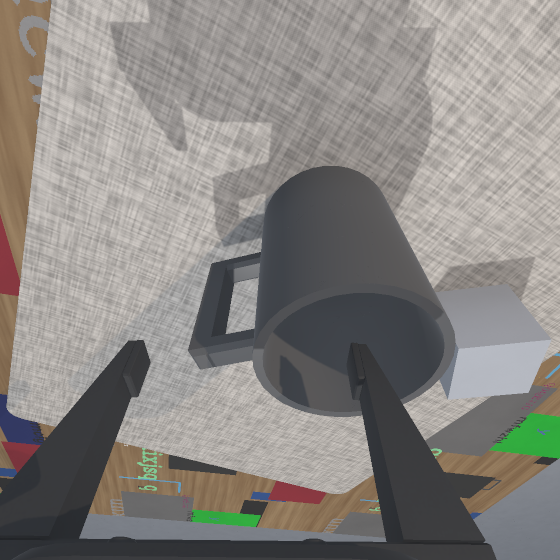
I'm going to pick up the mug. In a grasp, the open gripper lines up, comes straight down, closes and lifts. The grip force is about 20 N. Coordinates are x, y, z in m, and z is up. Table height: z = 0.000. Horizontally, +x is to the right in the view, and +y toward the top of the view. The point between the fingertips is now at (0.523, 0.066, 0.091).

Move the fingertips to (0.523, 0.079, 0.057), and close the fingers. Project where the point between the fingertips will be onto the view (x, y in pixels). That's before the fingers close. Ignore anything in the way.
(253, 265)

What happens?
It's held firmly, and lifts cleanly.
